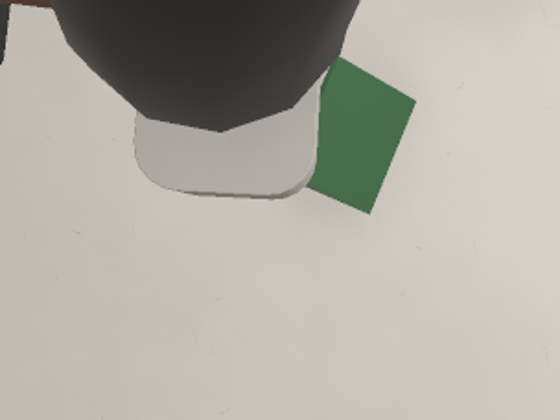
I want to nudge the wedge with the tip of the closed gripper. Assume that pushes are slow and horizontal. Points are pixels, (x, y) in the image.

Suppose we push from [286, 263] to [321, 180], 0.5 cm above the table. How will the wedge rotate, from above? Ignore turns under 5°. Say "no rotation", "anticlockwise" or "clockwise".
no rotation
